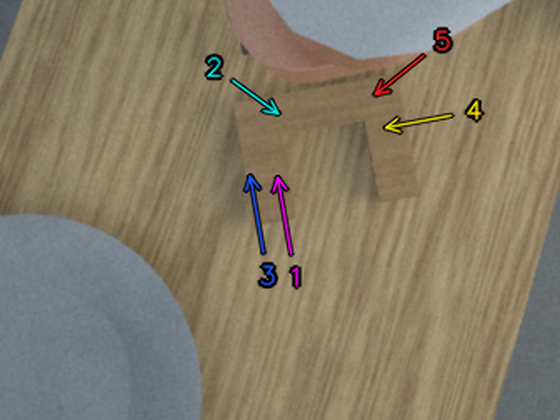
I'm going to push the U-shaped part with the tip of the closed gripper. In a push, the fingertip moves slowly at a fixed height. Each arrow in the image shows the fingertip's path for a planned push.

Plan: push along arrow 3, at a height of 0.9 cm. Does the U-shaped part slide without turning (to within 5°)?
No.
